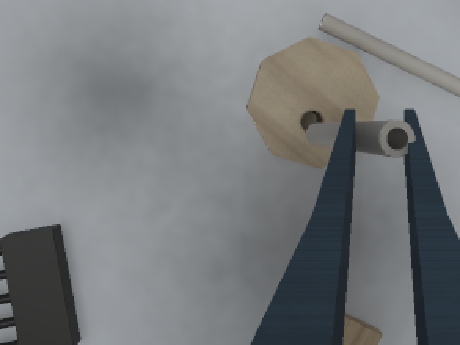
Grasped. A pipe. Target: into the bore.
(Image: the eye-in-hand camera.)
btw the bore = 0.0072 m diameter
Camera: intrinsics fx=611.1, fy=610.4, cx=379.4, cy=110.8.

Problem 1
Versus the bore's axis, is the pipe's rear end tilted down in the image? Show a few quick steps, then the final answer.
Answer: Tip at [316, 134]
50 mm back along its center line: [352, 136]
If it were straight, that would be at [343, 147]
The difference has a component of 11.0 px up in the image
At about 4.34 px/mm, that's 11.0 / 4.34 = 2.5 mm
Its rear end leans asin(2.5 / 50) = 3° that way, so its tip points down in the image
=> no
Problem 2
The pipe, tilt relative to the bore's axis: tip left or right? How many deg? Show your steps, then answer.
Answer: Tip at [316, 134]
50 mm back along its center line: [352, 136]
If it were straight, that would be at [343, 147]
The difference has a component of 8.4 px right
At about 4.29 px/mm, that's 8.4 / 4.29 = 2.0 mm
Its rear end leans asin(2.0 / 50) = 2° that way, so its tip points left
=> left, 2°
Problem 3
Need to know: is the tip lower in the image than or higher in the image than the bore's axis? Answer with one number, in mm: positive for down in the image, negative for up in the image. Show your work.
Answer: Tip at [316, 134], bore at [312, 122]
Gap along the axis ≈ 10.2 mm
Pushed straight in, it lands at [312, 132]
Its miss has a component of 9.9 px down in the image
Scale that way ≈ 3.07 px/mm
Offset = 9.9 / 3.07 = 3.2 mm
=> 3.2
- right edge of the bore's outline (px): [323, 122]
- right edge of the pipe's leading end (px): [326, 133]
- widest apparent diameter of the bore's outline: 22 px
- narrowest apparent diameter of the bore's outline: 22 px
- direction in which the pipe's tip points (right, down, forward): [-0.27, 0.03, 0.96]
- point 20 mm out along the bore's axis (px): [320, 125]
